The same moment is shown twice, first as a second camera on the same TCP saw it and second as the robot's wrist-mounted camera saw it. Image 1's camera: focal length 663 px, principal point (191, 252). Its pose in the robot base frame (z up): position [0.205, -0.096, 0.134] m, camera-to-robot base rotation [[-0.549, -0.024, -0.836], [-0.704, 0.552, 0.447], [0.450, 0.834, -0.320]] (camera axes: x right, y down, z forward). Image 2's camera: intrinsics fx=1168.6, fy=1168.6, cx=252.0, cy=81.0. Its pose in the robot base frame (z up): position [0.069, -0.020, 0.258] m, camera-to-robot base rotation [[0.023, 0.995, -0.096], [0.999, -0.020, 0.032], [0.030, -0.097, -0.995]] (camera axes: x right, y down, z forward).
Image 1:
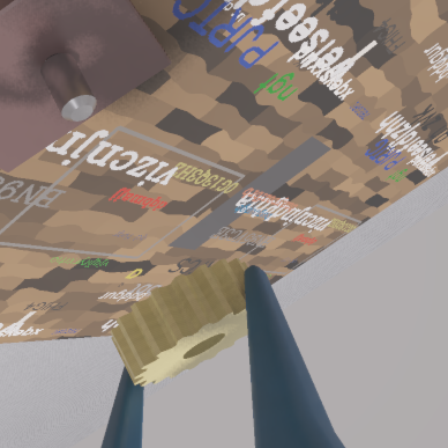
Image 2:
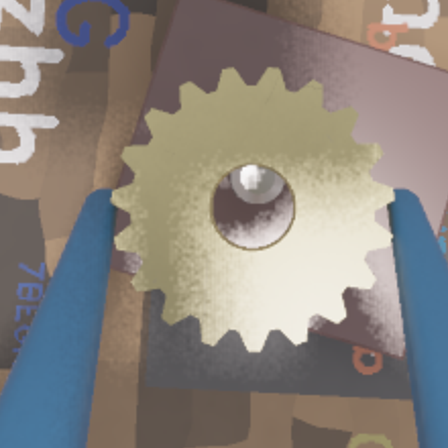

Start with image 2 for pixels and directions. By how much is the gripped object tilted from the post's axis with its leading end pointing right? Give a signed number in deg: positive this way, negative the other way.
2

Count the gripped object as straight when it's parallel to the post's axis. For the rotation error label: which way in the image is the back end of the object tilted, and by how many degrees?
Left, 2°

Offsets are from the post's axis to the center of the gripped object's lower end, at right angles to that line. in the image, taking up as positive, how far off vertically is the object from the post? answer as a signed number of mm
-5.2 mm

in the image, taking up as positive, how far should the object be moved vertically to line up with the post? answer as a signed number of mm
+5.2 mm

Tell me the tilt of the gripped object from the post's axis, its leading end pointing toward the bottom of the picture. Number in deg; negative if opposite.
0
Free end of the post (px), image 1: (82, 113)
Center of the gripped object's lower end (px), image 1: (179, 301)
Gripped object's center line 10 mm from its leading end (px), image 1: (198, 336)
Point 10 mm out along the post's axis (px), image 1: (96, 140)
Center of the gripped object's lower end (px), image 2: (252, 206)
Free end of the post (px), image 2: (258, 176)
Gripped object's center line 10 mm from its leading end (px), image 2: (252, 207)
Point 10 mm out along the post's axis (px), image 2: (260, 176)
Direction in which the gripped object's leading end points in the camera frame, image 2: [0.00, 0.10, 0.99]
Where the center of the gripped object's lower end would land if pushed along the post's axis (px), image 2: (242, 203)
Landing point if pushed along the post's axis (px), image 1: (76, 102)
